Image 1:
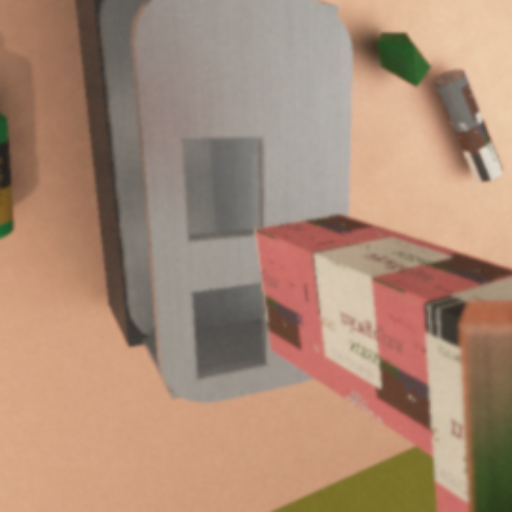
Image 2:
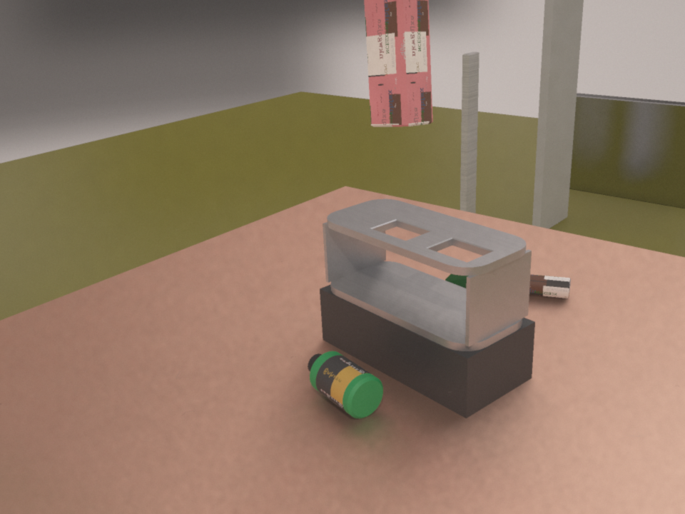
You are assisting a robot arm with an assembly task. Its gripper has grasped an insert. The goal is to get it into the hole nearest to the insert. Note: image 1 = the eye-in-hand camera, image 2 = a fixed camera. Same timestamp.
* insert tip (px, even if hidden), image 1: (304, 280)
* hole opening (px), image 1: (226, 189)
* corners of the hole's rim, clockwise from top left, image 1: (183, 140), (262, 139), (264, 233), (189, 240)
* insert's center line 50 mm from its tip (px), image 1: (405, 327)
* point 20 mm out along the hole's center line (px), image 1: (244, 206)
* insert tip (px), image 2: (401, 125)
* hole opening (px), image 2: (400, 229)
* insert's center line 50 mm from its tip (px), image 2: (398, 47)
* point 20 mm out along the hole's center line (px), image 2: (400, 202)
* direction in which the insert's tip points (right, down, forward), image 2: [0.06, 0.97, 0.23]
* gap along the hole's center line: 75.7 mm
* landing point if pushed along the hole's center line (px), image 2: (403, 231)
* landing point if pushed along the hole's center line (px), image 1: (222, 200)
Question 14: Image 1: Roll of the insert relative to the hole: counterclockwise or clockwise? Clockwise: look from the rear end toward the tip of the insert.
counterclockwise
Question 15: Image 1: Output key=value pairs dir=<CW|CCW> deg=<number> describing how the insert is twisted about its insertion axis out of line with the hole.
dir=CCW deg=3
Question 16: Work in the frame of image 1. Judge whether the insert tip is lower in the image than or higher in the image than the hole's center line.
lower
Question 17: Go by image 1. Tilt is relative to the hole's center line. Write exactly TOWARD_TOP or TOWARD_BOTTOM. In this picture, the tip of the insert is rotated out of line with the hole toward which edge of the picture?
TOWARD_BOTTOM
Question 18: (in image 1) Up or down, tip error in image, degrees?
Down 7°
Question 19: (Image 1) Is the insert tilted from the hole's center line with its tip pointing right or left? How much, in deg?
left, 7 degrees
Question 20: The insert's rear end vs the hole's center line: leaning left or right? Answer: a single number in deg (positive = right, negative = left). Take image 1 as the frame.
7
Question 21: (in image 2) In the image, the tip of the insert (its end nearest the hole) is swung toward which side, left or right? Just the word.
right
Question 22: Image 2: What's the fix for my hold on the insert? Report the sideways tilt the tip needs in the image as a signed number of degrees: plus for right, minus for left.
-2°
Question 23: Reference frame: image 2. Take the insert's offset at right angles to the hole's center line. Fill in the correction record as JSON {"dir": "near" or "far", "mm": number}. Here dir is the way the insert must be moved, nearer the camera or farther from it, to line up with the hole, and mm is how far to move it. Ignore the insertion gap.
{"dir": "far", "mm": 3.8}
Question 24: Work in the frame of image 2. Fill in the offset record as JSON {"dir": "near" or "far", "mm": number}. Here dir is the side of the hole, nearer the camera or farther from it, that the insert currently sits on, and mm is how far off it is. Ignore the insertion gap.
{"dir": "near", "mm": 3.8}
